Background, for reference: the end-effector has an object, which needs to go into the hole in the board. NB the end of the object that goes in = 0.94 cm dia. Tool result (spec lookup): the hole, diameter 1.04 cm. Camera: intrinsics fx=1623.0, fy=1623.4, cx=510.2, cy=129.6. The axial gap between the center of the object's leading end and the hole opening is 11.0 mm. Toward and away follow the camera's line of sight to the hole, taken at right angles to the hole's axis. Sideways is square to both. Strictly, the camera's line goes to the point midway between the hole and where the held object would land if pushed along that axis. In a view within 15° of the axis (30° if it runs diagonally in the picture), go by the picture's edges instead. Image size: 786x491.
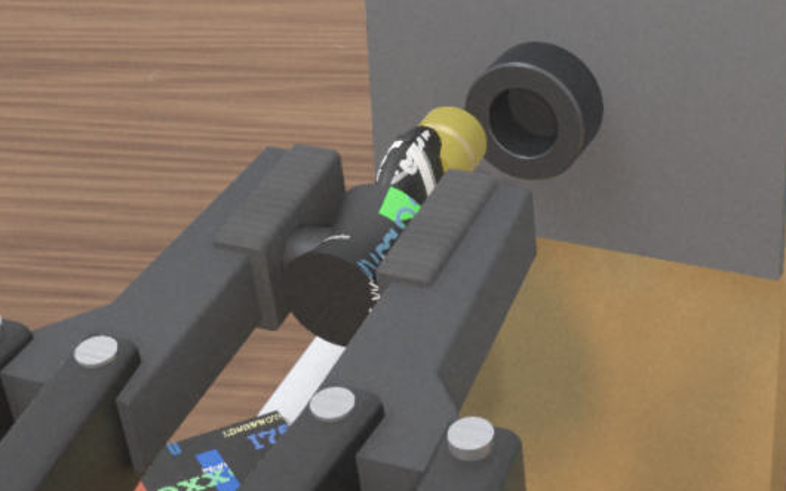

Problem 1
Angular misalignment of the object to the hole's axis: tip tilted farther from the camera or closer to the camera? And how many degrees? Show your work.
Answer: If it were straight, the object would be seen about 35° from end-on
It's seen about 41° from end-on
Its back end leans 41 - 35 = 6° farther from the camera, so its tip points closer to the camera
Answer: Closer, 6 deg
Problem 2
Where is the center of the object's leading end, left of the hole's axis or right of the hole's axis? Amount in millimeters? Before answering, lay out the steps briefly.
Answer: Tip at (455, 134), hole at (522, 123)
Gap along the axis ≈ 11.0 mm
Pushed straight in, it lands at (487, 103)
Its miss has a component of 39.0 px left
Scale that way ≈ 7.16 px/mm
Offset = 39.0 / 7.16 = 5.4 mm
Answer: Left, 5.4 mm
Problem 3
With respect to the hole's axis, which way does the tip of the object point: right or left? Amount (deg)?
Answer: Left, 6 deg
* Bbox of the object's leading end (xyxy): [425, 106, 486, 162]
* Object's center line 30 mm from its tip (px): (359, 267)
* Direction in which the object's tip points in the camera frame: [0.36, -0.53, 0.77]
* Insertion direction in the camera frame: [0.38, -0.40, 0.84]
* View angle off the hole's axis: 33 deg
